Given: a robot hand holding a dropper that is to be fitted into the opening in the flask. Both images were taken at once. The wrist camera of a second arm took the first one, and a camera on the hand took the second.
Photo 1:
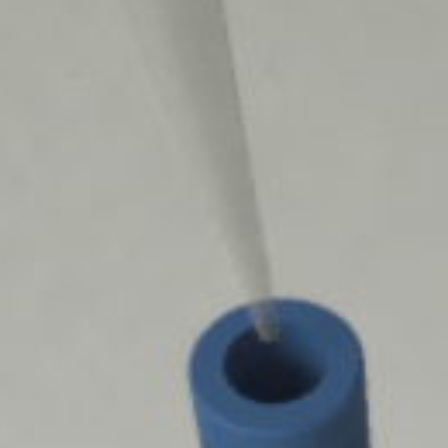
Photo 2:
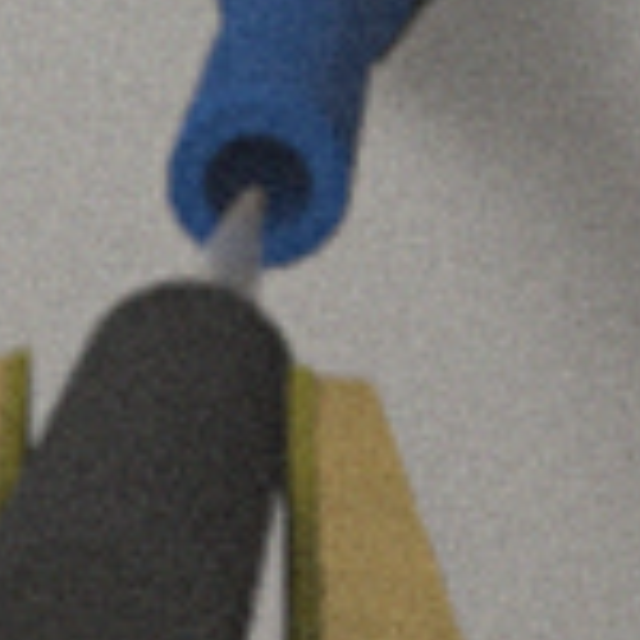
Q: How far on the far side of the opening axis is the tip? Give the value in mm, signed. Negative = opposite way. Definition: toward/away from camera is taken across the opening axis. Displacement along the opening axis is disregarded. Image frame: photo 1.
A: 0.1

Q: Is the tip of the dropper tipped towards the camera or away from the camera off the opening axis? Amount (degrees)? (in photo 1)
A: Towards, 2°

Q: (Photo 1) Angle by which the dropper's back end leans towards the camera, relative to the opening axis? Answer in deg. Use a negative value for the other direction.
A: -2
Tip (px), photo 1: (269, 333)
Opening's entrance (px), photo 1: (275, 362)
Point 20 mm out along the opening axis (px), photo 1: (251, 174)
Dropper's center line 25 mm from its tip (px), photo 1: (196, 82)
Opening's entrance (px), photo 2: (257, 186)
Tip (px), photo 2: (253, 199)
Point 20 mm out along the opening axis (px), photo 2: (229, 290)
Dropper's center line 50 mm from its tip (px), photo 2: (172, 430)
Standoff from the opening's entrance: 3.3 mm
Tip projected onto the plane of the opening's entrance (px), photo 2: (257, 184)
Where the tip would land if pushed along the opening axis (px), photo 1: (273, 362)
